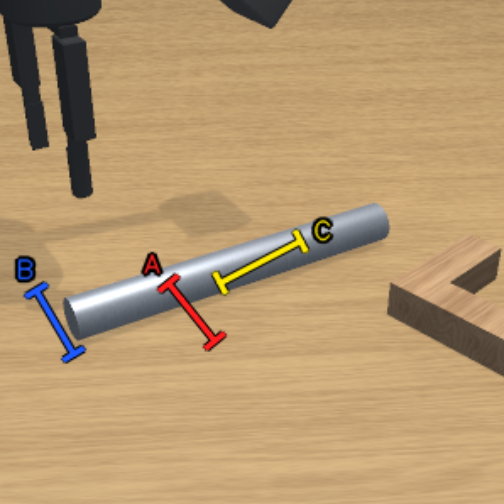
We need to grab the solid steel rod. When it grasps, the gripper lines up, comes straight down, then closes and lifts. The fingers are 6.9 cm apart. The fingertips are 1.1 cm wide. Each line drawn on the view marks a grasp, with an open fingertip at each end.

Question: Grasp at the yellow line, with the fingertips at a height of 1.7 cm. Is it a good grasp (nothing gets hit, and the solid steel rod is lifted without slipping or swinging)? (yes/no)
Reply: no
